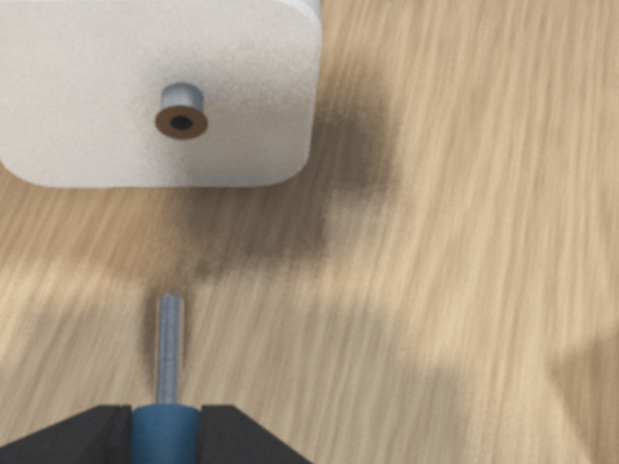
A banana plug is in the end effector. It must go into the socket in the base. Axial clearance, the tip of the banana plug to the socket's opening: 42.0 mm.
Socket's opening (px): (181, 122)
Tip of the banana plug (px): (171, 297)
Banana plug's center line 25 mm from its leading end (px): (165, 462)
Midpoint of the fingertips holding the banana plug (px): (167, 445)
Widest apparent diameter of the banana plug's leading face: 18 px
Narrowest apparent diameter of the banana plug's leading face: 7 px
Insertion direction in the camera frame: [0.00, -0.90, 0.43]
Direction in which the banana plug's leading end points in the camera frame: [0.00, -0.92, 0.39]
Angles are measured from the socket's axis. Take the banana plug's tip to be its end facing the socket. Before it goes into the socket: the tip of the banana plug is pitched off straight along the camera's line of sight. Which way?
Toward the lens
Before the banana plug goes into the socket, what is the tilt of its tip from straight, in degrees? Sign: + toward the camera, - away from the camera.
+2°
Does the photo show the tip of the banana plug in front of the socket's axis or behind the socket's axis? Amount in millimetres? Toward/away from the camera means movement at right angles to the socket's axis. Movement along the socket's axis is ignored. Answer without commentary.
In front, 11.5 mm
